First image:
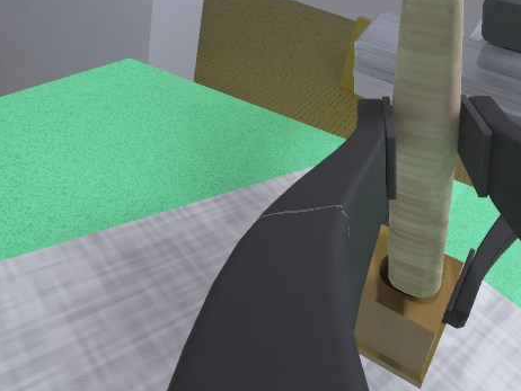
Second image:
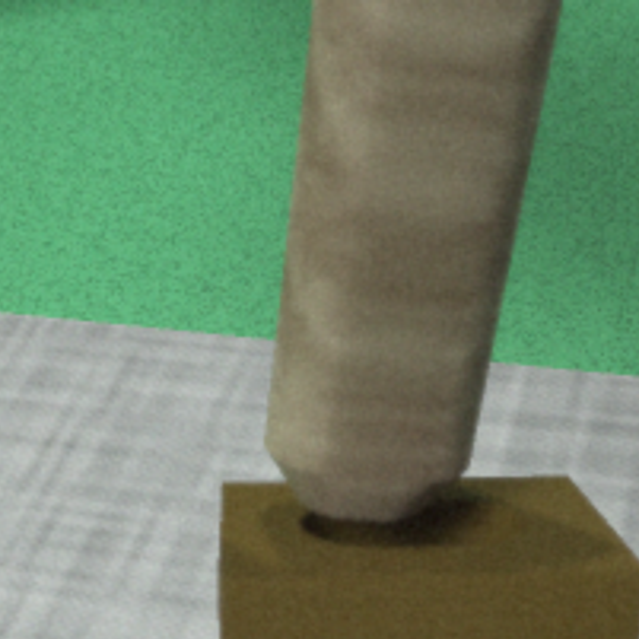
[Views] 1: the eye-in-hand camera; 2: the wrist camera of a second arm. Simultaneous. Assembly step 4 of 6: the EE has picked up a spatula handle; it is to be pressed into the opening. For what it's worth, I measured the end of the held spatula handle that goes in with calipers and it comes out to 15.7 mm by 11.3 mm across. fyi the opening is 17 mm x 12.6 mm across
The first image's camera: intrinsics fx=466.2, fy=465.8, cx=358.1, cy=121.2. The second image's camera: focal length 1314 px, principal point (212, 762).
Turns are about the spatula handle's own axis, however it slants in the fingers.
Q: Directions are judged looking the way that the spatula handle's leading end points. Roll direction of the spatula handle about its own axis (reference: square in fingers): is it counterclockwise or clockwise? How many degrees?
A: 25° clockwise
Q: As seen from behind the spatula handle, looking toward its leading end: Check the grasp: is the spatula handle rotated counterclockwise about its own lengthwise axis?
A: no
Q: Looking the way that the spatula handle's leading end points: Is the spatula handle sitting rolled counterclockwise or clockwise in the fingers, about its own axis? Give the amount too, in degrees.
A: 25° clockwise
